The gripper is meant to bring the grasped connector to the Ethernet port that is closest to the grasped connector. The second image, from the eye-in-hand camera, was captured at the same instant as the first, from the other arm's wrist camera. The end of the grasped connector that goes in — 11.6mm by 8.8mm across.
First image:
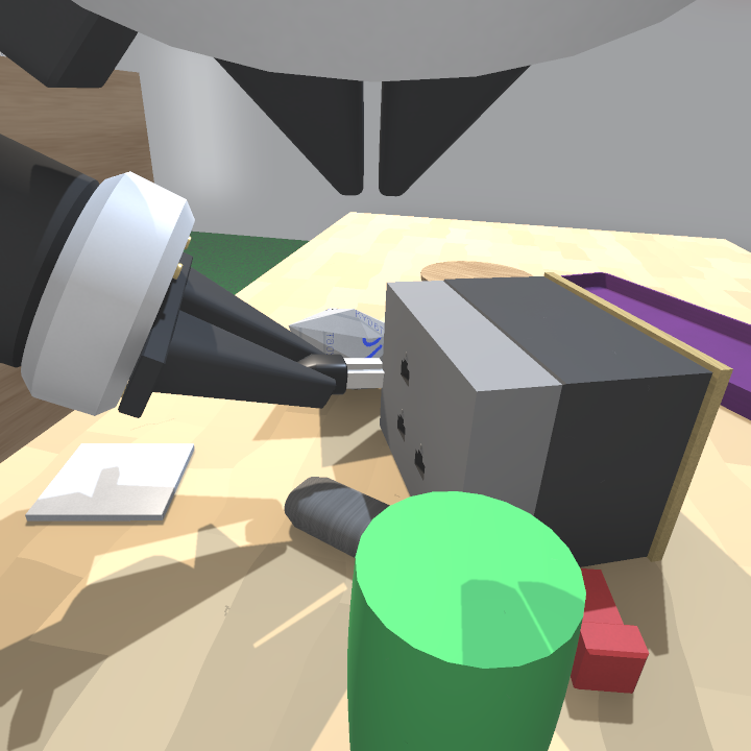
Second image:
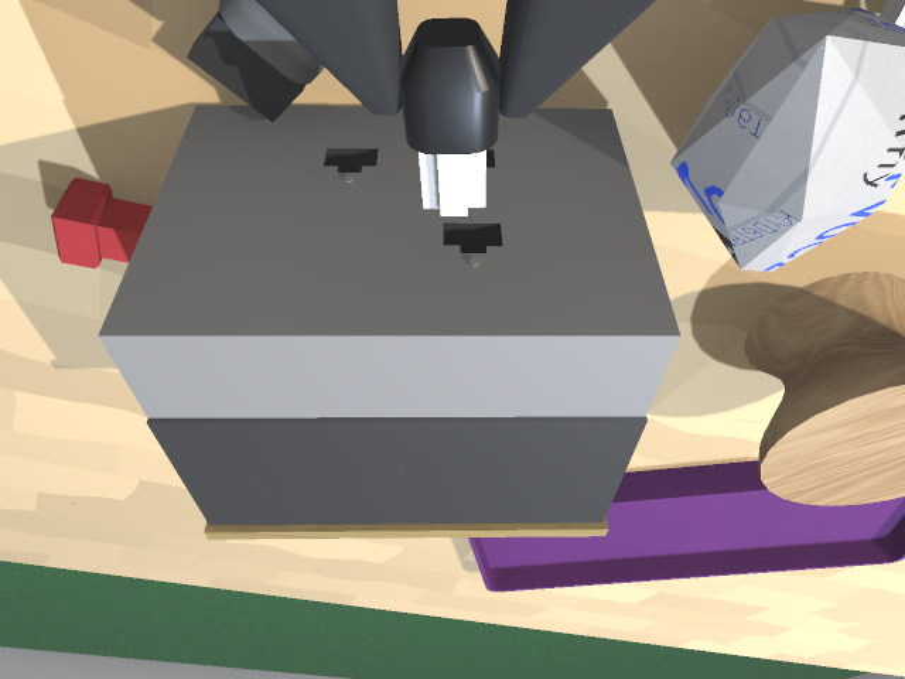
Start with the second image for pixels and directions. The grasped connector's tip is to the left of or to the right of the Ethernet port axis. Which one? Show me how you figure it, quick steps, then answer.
Tip at (454, 196), Ethernet port at (472, 234)
Gap along the axis ≈ 11.7 mm
Pushed straight in, it lands at (453, 243)
Its miss has a component of 18.7 px to the left
Scale that way ≈ 4.89 px/mm
Offset = 18.7 / 4.89 = 3.8 mm
So: Left
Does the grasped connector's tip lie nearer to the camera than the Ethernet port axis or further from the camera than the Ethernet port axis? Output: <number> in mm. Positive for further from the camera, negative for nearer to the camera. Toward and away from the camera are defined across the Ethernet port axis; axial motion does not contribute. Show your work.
The second image: tip at (454, 196), Ethernet port at (472, 234)
The first image: tip at (379, 373), Ethernet port at (405, 373)
Let g be the gap along the axis, d the offset away from the second image's camera, and s the offset to the right in the second image
s ≈ -3.8 mm
In the second image it looks 6.9 mm out along the axis: 0.75 g + 0.66 d + 0.01 s = 6.9
In the first image it looks -0.6 mm across the axis (down is positive): 0.87 d - 0.5 s = -0.6
Solving: g = 11.8 mm, d = -2.9 mm
So: -2.9
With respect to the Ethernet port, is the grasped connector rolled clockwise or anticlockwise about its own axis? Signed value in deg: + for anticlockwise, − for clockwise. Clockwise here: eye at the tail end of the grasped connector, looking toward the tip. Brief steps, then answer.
Across its tip, its midline runs from (424, 197) to (485, 196)
Matched to the Ethernet port, that would run from (424, 197) to (485, 195)
So it's rolled about 1° clockwise
So: -1
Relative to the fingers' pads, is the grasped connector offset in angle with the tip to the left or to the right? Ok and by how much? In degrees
Right, 3 deg
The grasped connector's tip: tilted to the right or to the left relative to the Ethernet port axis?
Right
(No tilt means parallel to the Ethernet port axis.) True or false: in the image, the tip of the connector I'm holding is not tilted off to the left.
True
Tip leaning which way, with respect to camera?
Away from the camera.
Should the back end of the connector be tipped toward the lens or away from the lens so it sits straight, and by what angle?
Away from the lens, 5°
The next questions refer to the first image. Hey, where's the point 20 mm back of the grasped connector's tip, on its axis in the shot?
(330, 374)
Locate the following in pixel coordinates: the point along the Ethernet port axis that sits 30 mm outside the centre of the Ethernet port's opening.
(332, 378)
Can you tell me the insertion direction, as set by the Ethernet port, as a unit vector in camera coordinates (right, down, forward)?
[0.97, -0.07, 0.22]
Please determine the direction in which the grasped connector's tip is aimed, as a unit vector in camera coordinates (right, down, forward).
[0.96, -0.02, 0.29]
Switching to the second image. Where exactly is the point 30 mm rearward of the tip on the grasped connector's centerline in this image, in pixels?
(449, 49)
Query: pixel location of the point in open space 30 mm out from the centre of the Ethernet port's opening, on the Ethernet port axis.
(479, 100)
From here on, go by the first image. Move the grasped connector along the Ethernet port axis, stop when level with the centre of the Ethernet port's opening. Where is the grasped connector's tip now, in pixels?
(408, 371)
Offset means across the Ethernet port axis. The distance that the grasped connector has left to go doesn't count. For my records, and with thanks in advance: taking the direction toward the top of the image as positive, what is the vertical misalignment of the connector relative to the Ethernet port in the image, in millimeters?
+0.6 mm
